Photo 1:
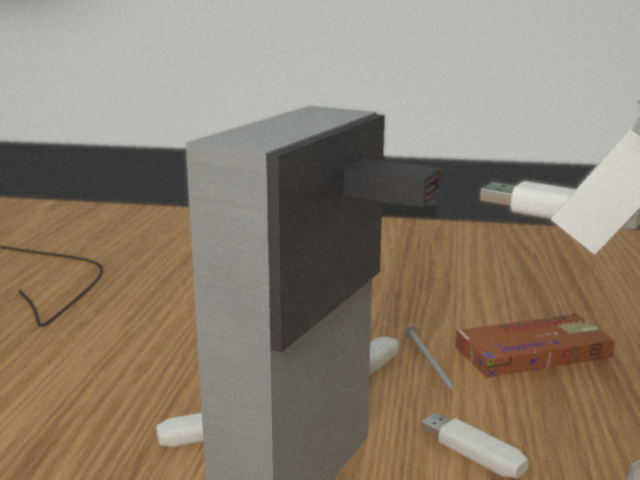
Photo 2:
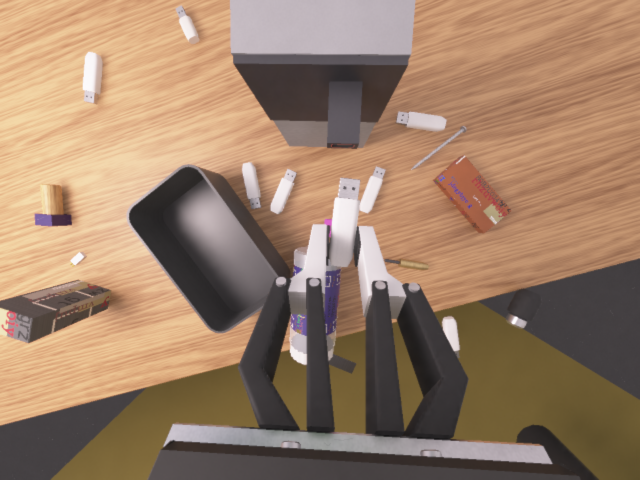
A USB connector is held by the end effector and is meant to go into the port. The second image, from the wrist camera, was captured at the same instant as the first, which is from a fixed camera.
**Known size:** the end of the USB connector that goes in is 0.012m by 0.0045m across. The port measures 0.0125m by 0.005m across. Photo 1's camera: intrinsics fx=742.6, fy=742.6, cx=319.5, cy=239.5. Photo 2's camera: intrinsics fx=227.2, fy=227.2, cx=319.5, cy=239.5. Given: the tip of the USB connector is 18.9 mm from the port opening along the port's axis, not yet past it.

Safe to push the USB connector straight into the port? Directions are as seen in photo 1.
Not yet. Swing the USB connector's tail end 4 deg away from the camera, pivoting on its tip. Shift the USB connector 1 mm down in the image and 5 mm towards the camera. Then guide it straight in.
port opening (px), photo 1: (432, 187)
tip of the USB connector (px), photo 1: (485, 190)
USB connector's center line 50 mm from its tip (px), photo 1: (627, 215)
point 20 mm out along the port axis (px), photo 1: (484, 194)
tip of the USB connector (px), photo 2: (350, 179)
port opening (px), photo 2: (342, 146)
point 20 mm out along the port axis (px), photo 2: (340, 180)
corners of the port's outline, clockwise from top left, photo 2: (332, 144), (353, 145), (352, 147), (332, 146)
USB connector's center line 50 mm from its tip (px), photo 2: (339, 259)
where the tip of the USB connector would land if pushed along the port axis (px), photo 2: (351, 146)
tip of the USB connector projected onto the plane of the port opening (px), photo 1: (437, 184)
